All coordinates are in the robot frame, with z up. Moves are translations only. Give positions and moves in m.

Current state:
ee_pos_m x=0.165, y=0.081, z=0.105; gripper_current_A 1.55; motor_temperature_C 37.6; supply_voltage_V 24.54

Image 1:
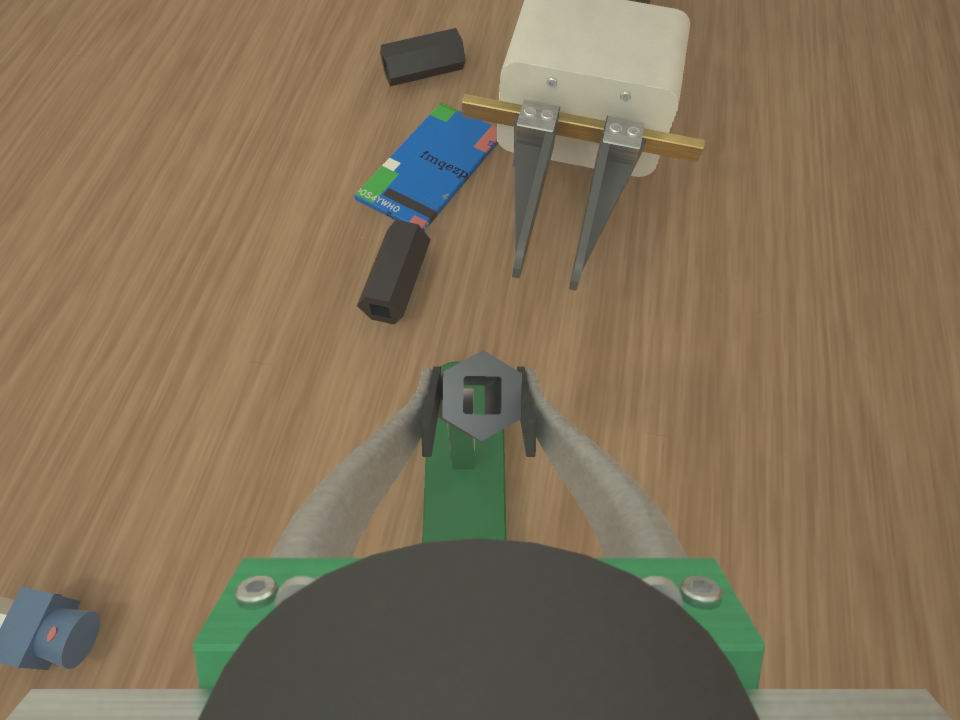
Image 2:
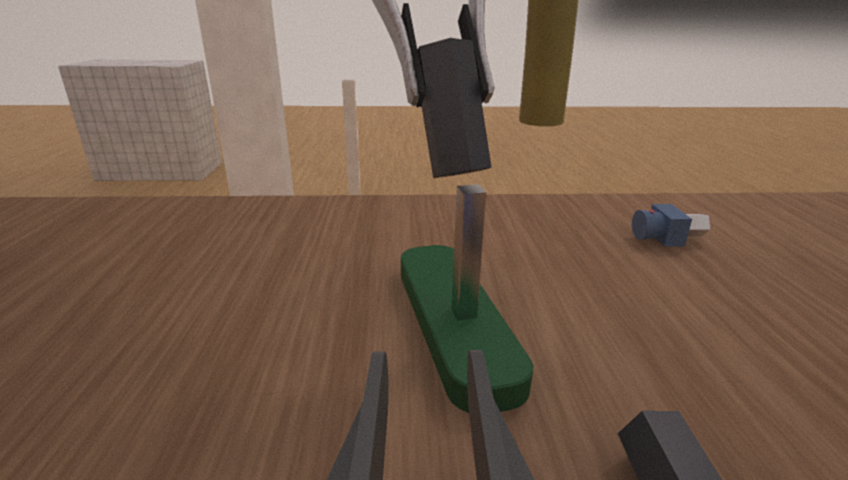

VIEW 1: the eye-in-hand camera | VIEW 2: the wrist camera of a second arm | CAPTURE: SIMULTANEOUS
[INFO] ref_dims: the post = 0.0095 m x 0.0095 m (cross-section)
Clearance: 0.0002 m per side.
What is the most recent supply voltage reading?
24.54 V

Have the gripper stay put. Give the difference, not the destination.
x=0.000, y=0.000, z=0.000

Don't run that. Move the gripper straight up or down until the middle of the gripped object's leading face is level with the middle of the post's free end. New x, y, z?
x=0.165, y=0.081, z=0.099
